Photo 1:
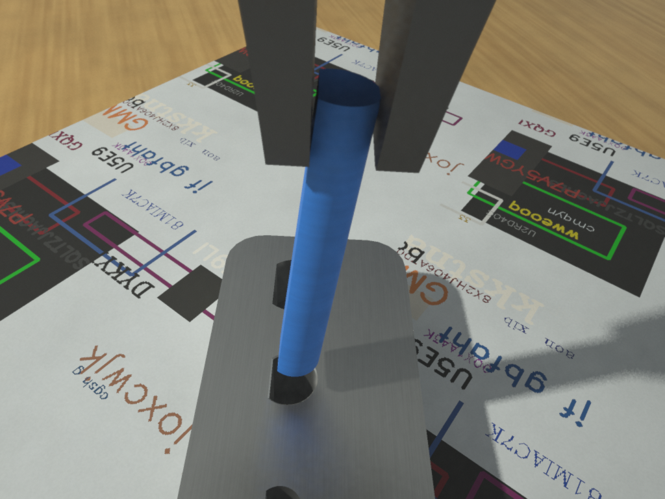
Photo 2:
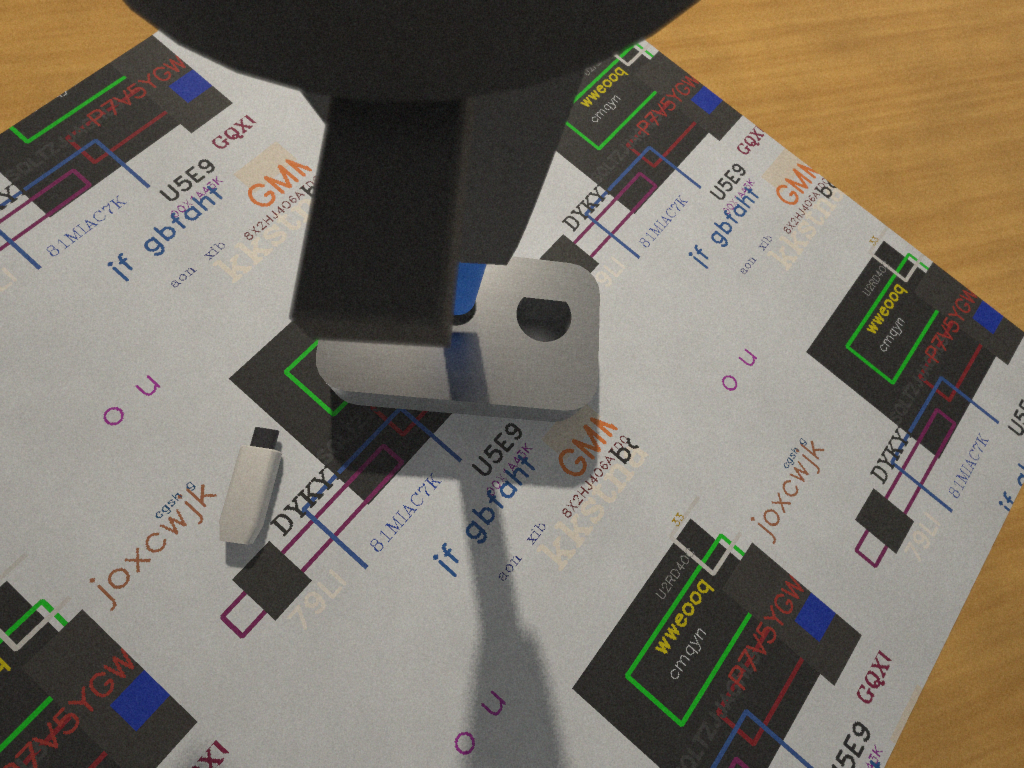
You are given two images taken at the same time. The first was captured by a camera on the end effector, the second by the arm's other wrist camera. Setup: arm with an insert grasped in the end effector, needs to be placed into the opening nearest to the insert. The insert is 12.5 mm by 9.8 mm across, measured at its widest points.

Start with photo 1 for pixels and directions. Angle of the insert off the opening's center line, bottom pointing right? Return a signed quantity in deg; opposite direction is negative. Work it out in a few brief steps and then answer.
Bottom at (293,354)
50 mm back along its center line: (323,186)
If it were straight, that would be at (296,193)
The difference has a component of 27.3 px right
At about 5.73 px/mm, that's 27.3 / 5.73 = 4.8 mm
Its tail end leans asin(4.8 / 50) = 6° that way, so its bottom points left
Answer: -6
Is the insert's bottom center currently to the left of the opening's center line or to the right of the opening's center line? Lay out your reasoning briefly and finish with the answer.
Bottom at (293,354), opening at (288,378)
Gap along the axis ≈ 10.5 mm
Pushed straight in, it lands at (293,376)
Its miss has a component of 4.7 px right
Scale that way ≈ 3.92 px/mm
Offset = 4.7 / 3.92 = 1.2 mm
Answer: right
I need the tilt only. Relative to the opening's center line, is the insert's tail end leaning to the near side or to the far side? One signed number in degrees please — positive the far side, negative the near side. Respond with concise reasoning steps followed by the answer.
Bottom at (293,354)
50 mm back along its center line: (323,186)
If it were straight, that would be at (296,193)
The difference has a component of 8.8 px to the far side
At about 3.64 px/mm, that's 8.8 / 3.64 = 2.4 mm
Its tail end leans asin(2.4 / 50) = 3° that way, so its bottom points to the near side
Answer: 3
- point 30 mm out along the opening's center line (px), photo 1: (289,305)
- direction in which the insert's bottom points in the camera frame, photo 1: [-0.16, 0.73, 0.67]
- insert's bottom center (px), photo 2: (456,296)
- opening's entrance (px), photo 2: (455,305)
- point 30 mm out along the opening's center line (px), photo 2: (456,265)
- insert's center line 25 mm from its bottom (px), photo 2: (462,268)
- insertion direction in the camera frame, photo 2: [-0.12, 0.25, 0.96]
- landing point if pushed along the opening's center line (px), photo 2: (456,309)
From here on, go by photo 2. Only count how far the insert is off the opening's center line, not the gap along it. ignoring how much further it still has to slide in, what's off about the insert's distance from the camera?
it's too close
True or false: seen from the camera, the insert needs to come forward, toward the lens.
False
